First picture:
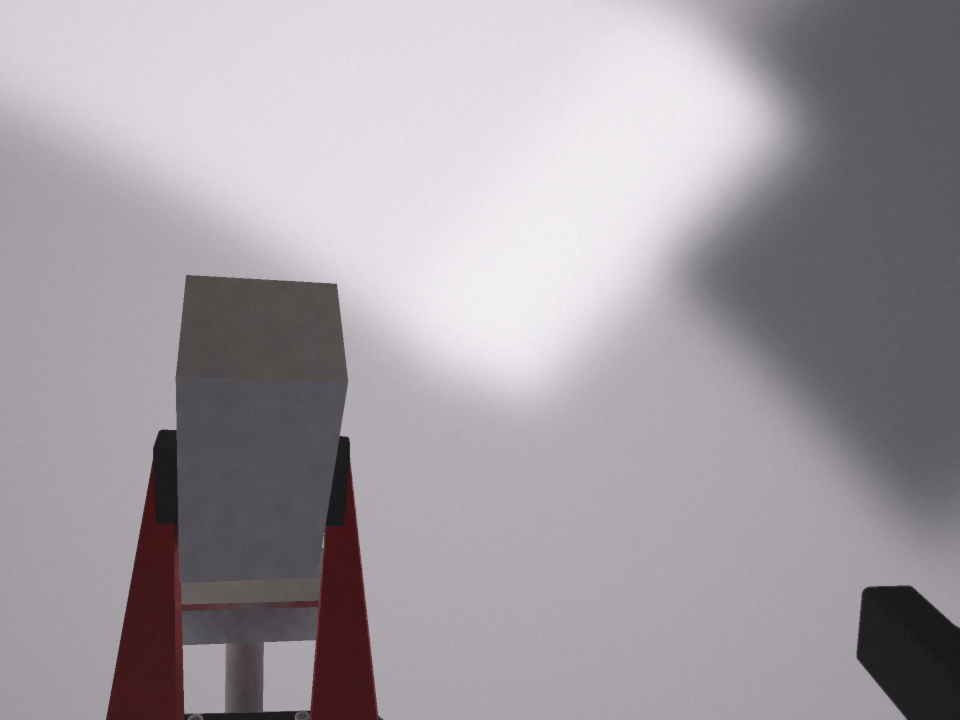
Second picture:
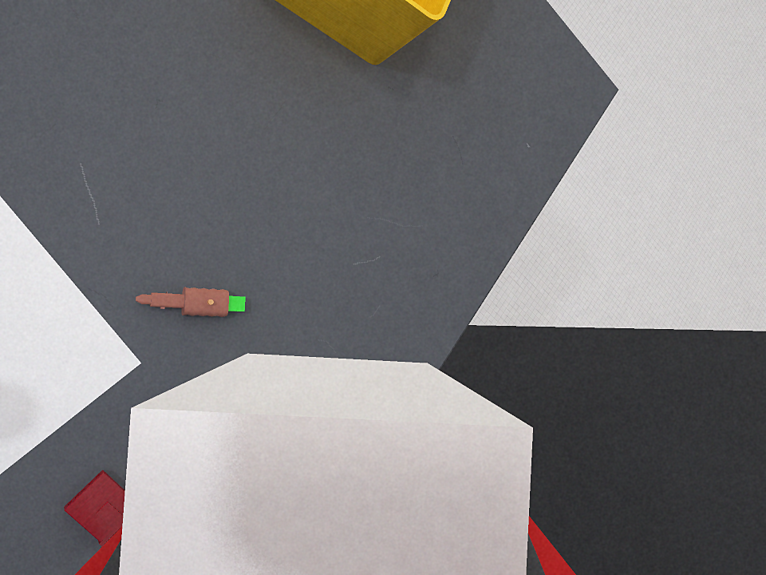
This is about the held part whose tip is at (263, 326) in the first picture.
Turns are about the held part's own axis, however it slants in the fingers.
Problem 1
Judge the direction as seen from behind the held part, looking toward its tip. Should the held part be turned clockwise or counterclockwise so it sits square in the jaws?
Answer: counterclockwise

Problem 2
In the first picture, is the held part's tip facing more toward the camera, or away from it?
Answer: toward

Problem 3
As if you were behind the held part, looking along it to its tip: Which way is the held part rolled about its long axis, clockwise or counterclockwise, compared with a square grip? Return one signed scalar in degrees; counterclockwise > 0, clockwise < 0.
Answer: -4

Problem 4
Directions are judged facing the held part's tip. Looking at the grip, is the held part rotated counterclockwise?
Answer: yes
